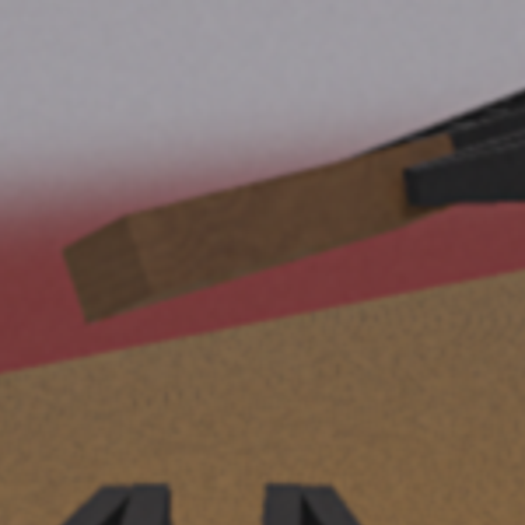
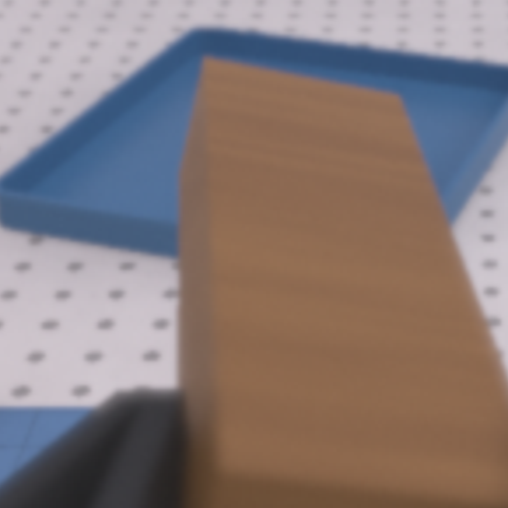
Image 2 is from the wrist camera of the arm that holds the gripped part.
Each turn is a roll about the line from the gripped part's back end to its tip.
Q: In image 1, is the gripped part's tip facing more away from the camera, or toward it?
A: toward
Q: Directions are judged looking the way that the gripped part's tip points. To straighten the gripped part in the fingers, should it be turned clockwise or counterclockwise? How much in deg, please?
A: counterclockwise, 16 deg
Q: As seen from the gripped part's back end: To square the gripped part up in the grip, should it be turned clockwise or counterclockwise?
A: counterclockwise
